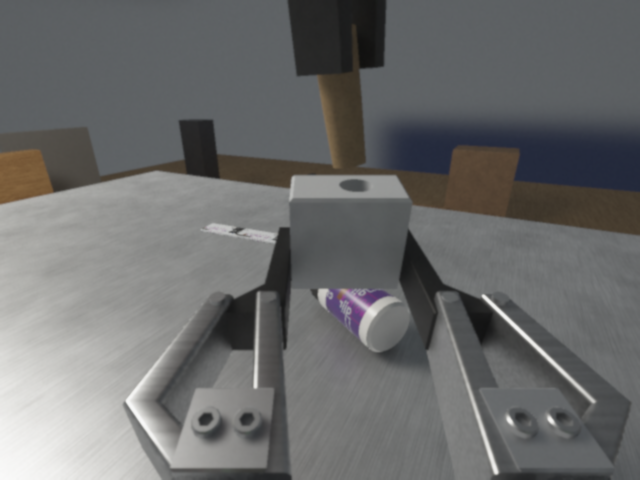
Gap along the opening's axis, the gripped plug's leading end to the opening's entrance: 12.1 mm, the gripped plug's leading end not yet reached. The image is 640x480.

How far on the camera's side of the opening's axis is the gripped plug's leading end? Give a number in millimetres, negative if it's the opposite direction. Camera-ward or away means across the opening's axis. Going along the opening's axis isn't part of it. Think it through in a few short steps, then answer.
Tip at (349, 164), opening at (355, 185)
Gap along the axis ≈ 12.1 mm
Pushed straight in, it lands at (347, 197)
Its miss has a component of 13.1 px toward the camera
Scale that way ≈ 1.09 px/mm
Offset = 13.1 / 1.09 = 12.0 mm
Answer: 12.0
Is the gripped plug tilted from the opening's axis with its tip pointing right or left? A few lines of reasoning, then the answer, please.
Tip at (349, 164)
20 mm back along its center line: (341, 100)
If it were straight, that would be at (353, 100)
The difference has a component of 12.4 px left
At about 3.27 px/mm, that's 12.4 / 3.27 = 3.8 mm
Its rear end leans asin(3.8 / 20) = 11° that way, so its tip points right
Answer: Right
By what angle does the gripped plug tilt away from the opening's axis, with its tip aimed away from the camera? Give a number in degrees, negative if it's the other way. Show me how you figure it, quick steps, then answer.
If it were straight, the gripped plug would be seen about 71° from end-on
It's seen about 81° from end-on
Its rear end leans 81 - 71 = 10° away from the camera, so its tip points toward the camera
Answer: -10
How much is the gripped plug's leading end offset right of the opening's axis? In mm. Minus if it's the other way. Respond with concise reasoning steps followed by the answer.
Tip at (349, 164), opening at (355, 185)
Gap along the axis ≈ 12.1 mm
Pushed straight in, it lands at (347, 197)
Its miss has a component of 7.7 px left
Scale that way ≈ 2.74 px/mm
Offset = 7.7 / 2.74 = 2.8 mm
Answer: -2.8
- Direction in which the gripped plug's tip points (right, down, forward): [0.17, 0.92, 0.36]
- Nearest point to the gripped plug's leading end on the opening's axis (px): (358, 154)
